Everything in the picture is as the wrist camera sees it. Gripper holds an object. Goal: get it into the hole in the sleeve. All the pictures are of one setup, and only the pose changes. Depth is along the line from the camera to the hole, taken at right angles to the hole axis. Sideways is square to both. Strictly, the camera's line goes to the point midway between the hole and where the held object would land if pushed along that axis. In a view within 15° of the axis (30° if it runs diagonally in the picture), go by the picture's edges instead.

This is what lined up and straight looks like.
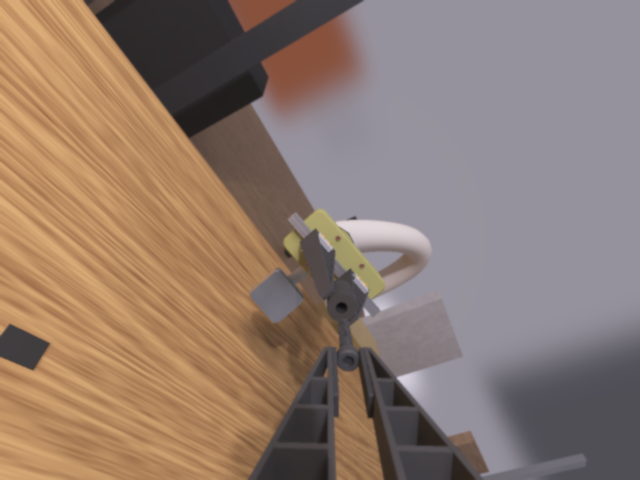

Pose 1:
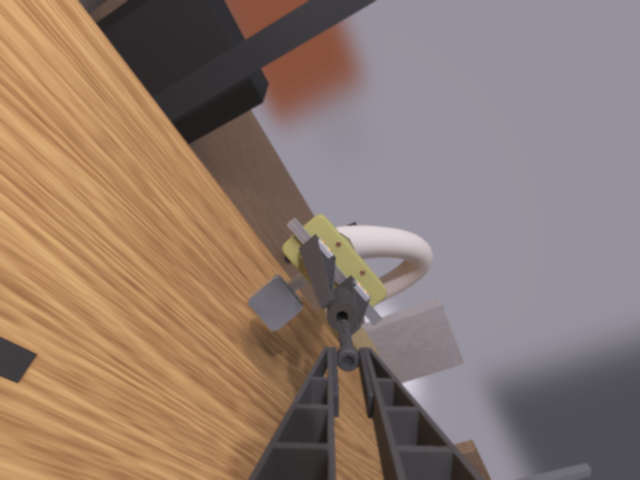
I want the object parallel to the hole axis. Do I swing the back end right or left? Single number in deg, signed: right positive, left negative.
0.0
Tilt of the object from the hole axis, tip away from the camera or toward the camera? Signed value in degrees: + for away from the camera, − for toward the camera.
0.0
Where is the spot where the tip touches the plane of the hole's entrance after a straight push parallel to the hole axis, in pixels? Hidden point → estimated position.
(342, 314)

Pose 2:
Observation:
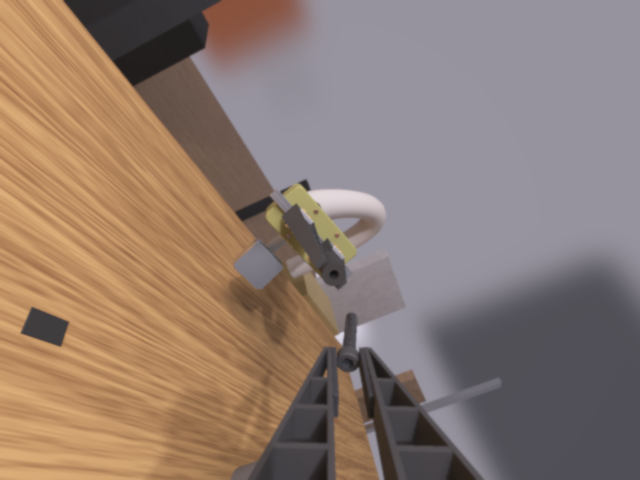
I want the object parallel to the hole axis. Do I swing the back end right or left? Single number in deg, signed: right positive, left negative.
15.1
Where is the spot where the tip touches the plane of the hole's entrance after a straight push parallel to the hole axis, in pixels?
(330, 271)

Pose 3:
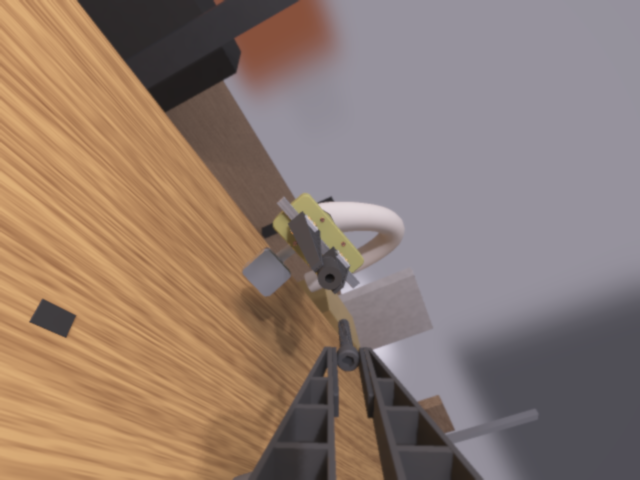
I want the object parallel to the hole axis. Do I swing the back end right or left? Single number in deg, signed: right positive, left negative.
3.4
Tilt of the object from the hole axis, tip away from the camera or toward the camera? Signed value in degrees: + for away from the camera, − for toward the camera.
4.6
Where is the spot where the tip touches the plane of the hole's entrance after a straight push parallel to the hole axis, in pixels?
(332, 282)

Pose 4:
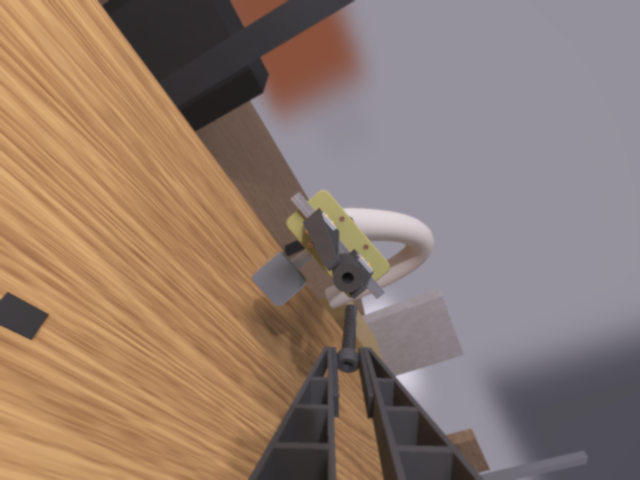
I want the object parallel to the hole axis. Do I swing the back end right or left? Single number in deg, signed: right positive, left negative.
9.8
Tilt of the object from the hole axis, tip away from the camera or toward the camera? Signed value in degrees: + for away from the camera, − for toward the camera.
-15.9
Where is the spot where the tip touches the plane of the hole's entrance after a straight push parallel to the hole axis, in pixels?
(348, 293)

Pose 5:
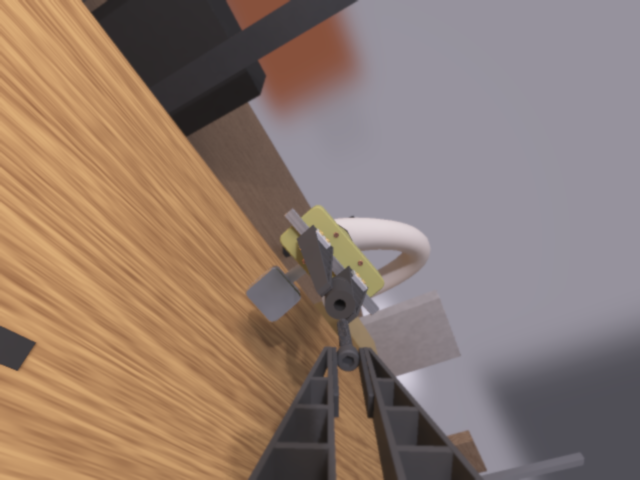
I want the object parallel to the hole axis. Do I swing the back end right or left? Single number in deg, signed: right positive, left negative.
-0.4
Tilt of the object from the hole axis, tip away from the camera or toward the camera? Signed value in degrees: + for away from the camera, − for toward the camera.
-0.1
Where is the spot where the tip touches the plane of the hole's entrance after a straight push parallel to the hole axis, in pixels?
(341, 311)

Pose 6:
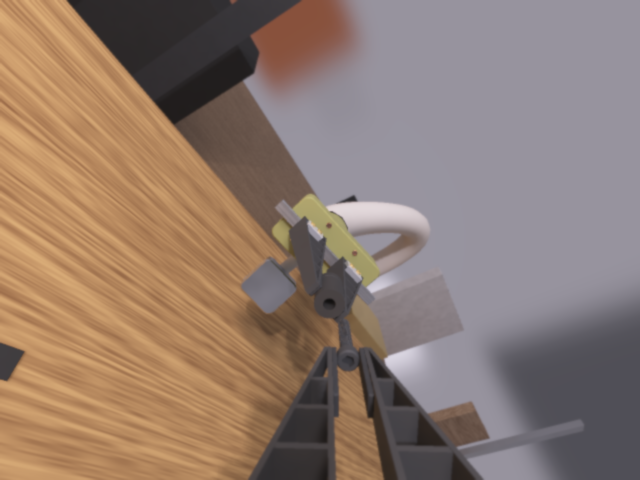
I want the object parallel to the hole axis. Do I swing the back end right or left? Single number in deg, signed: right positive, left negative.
0.0
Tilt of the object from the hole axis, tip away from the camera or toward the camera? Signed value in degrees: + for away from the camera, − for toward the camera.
3.8
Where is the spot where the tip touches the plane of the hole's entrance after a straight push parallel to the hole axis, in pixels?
(342, 312)

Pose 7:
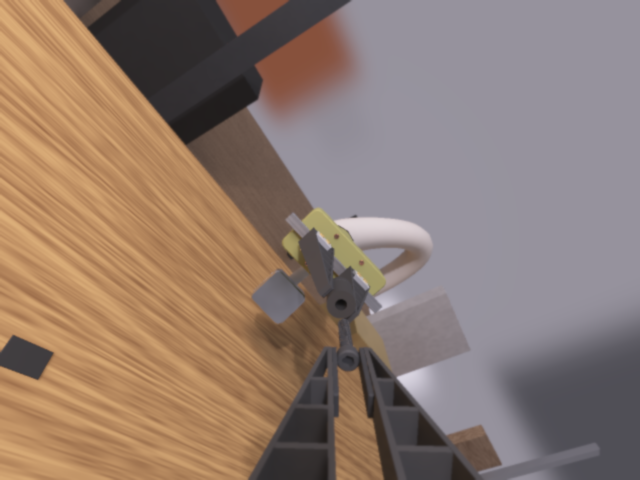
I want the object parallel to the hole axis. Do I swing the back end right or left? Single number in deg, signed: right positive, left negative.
0.0
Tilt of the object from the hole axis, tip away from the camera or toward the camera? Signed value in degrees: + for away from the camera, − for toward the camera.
0.0
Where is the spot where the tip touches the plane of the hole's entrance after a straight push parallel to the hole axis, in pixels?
(341, 307)
